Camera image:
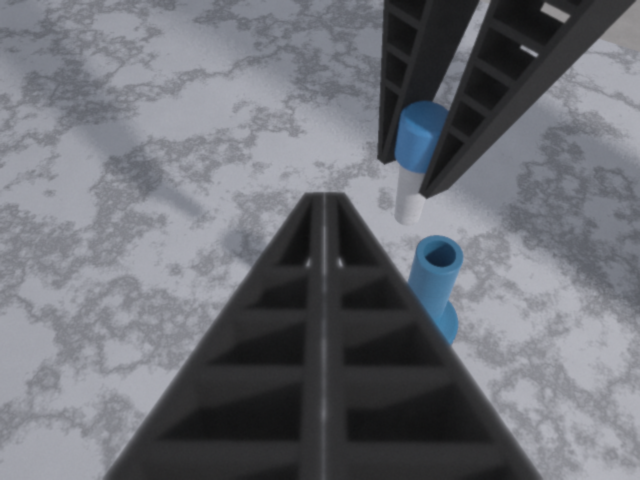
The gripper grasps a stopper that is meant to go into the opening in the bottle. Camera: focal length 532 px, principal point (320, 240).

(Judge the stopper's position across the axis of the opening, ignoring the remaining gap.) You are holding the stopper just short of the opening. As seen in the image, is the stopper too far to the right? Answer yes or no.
No
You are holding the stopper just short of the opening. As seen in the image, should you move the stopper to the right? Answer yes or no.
Yes
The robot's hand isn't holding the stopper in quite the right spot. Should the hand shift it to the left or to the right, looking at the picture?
It should shift it to the right.
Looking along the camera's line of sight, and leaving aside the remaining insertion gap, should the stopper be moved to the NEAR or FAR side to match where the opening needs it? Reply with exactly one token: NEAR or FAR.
NEAR
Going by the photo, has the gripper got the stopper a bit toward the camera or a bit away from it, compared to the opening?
A bit away from the camera, 6 mm.
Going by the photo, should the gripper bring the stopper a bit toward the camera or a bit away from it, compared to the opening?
A bit toward the camera, 6 mm.
